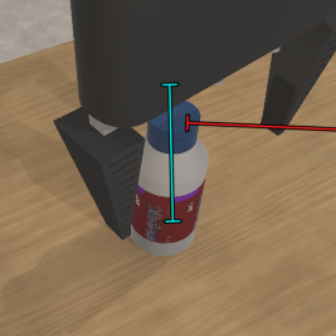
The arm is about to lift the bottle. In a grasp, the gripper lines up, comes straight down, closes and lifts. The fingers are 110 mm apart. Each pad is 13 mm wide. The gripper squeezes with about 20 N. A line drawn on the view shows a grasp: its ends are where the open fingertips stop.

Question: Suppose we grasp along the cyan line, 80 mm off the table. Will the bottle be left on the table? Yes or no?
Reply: No
